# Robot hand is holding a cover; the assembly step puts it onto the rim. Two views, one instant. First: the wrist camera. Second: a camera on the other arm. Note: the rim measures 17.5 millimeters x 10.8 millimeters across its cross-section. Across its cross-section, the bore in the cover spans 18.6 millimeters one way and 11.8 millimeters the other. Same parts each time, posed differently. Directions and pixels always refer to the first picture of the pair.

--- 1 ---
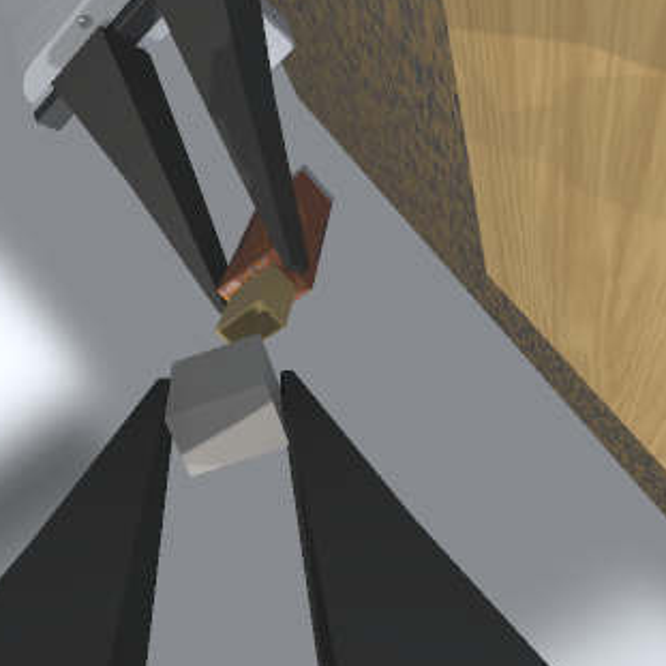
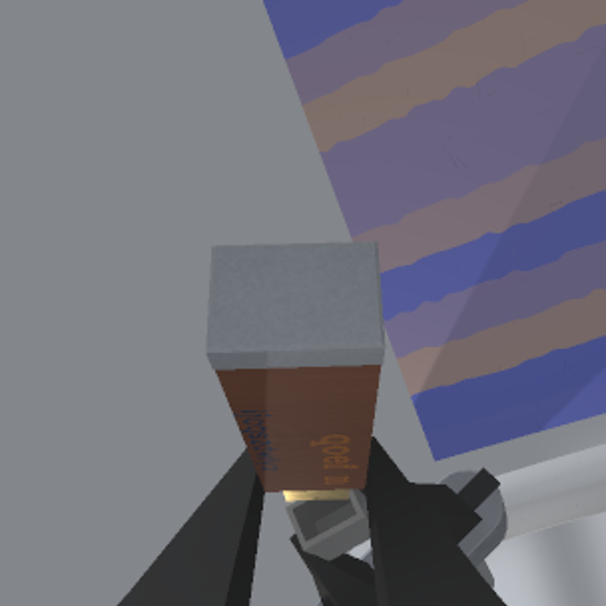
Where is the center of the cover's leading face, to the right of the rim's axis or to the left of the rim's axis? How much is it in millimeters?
left, 1.6 mm
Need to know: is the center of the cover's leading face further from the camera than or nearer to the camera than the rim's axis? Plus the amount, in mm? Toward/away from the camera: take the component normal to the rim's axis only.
nearer, 2.3 mm
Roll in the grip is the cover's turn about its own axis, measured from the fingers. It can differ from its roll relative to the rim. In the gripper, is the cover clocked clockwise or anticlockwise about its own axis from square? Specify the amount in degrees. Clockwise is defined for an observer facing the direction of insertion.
anticlockwise, 17°
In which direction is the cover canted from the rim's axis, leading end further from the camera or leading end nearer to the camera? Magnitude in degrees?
further, 14°
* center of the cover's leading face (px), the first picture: (227, 374)
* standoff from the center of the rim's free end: 25.8 mm

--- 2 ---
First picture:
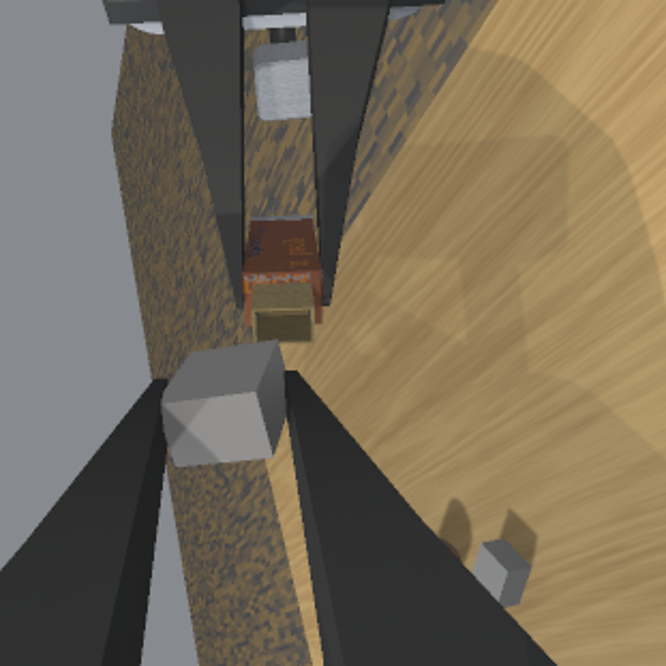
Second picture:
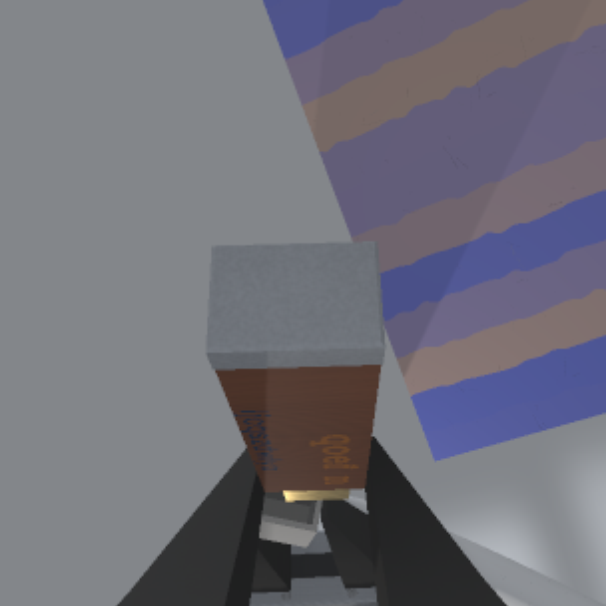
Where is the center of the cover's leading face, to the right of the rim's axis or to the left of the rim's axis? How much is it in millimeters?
left, 10.3 mm
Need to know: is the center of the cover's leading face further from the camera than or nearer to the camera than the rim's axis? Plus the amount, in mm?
further, 2.4 mm
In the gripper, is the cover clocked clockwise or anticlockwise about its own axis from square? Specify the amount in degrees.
anticlockwise, 11°
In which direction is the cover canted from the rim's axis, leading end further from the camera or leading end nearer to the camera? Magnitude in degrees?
nearer, 1°
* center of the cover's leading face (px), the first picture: (241, 374)
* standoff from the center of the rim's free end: 26.5 mm
